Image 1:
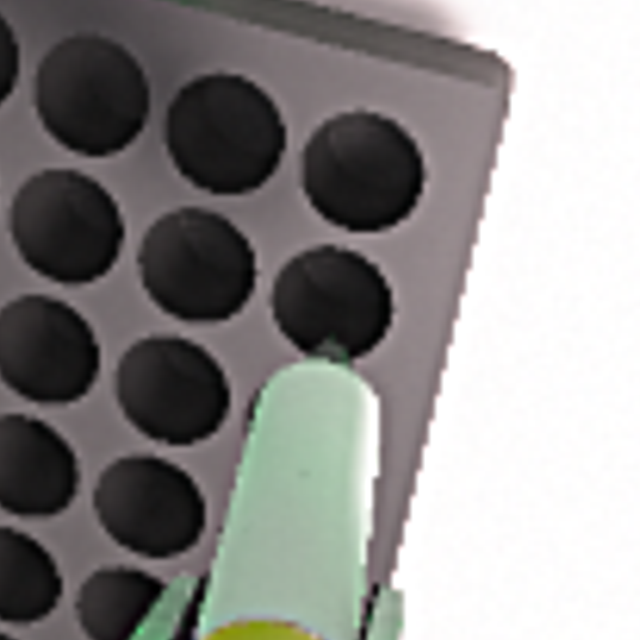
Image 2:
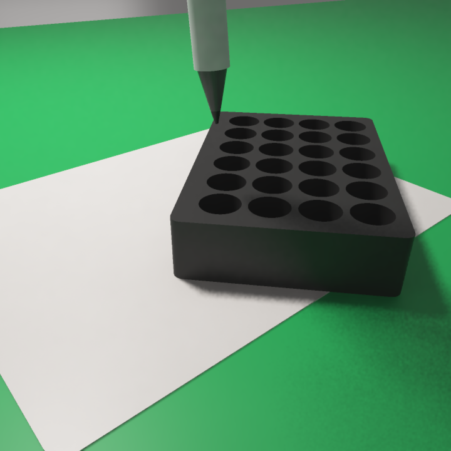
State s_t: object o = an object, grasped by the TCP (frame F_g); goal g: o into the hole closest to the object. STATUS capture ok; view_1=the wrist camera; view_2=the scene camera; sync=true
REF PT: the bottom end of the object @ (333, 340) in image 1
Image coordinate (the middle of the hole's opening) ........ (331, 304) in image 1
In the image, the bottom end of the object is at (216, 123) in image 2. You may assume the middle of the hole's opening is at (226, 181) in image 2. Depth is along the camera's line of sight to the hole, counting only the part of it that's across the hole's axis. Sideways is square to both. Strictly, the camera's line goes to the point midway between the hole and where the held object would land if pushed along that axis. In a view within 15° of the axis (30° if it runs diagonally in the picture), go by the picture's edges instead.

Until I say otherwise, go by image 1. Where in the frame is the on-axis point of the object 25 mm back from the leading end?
(320, 408)
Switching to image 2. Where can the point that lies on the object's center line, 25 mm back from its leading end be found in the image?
(212, 73)
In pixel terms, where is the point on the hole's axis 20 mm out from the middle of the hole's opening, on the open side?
(226, 148)
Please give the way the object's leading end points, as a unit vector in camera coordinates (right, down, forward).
[0.08, 0.87, 0.49]
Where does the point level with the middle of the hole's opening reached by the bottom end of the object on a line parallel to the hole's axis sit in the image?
(217, 187)
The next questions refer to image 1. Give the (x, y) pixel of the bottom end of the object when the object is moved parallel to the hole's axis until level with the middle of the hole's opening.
(363, 271)
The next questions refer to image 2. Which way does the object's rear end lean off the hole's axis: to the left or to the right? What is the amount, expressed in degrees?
4 deg left
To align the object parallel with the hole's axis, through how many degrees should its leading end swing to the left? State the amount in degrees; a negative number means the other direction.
4
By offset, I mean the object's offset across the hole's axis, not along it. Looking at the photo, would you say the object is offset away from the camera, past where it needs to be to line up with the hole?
No
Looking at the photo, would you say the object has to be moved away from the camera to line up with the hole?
Yes
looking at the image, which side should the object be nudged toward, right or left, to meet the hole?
right
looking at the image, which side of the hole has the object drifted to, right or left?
left
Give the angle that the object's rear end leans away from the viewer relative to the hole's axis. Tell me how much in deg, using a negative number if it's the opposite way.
3
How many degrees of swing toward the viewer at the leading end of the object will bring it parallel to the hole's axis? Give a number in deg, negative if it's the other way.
-3
